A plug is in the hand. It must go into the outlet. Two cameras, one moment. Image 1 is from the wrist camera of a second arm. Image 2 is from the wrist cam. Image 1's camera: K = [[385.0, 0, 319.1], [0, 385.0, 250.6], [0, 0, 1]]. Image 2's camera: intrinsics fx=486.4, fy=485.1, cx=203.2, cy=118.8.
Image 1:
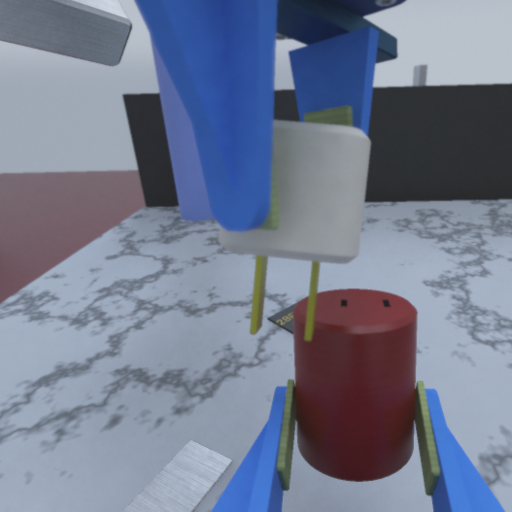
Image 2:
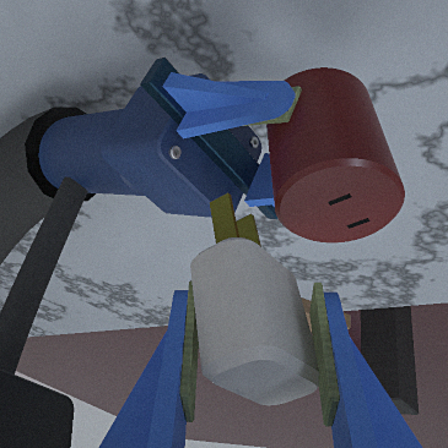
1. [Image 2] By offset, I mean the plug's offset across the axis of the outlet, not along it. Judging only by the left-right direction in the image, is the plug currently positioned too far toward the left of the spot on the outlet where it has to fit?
Yes
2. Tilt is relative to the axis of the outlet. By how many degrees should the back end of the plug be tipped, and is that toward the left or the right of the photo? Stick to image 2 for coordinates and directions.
8°, toward the left.
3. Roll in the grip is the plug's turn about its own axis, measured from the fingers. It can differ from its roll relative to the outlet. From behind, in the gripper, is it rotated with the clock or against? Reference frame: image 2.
against
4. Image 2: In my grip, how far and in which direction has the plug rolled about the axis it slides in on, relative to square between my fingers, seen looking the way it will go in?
31° counterclockwise
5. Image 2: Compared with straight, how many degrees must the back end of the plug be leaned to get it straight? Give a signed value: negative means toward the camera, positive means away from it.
-4°
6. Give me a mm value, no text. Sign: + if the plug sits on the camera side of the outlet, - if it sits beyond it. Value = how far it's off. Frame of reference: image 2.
8
